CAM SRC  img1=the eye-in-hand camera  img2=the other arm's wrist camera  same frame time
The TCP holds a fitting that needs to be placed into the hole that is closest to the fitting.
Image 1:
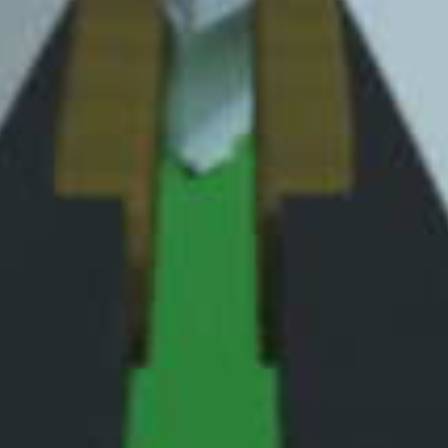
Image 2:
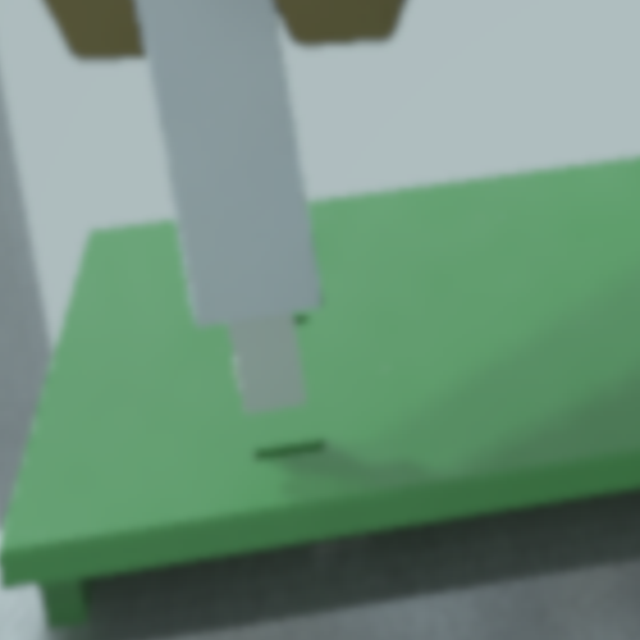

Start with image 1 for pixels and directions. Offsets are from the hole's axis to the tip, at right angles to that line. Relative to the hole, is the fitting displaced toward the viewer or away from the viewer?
Toward the viewer

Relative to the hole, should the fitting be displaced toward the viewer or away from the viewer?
Away from the viewer

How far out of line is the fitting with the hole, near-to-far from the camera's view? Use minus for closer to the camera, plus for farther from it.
-1.0 mm

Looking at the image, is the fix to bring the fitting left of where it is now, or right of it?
The fix is to bring it left.

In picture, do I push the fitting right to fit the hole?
No

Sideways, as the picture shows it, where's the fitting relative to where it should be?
Too far right

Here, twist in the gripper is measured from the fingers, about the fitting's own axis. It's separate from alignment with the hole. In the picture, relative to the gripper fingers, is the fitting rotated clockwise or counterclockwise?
It's rotated counterclockwise.

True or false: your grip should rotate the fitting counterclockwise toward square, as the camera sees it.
False
